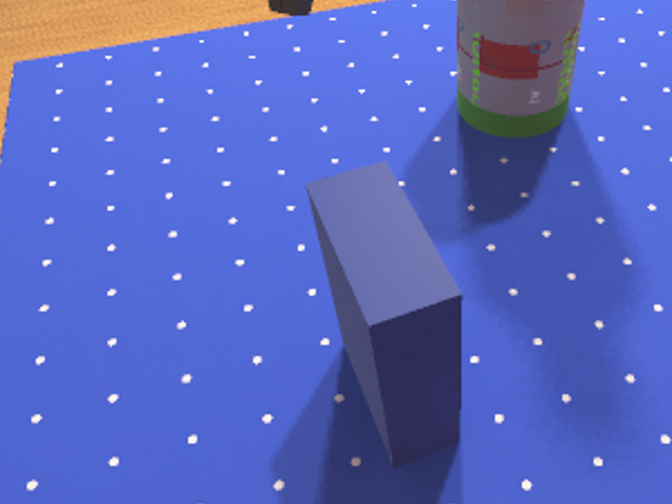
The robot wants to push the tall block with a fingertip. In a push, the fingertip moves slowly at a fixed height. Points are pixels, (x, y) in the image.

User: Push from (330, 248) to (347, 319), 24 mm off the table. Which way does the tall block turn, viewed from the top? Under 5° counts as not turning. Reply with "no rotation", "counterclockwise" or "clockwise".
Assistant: counterclockwise
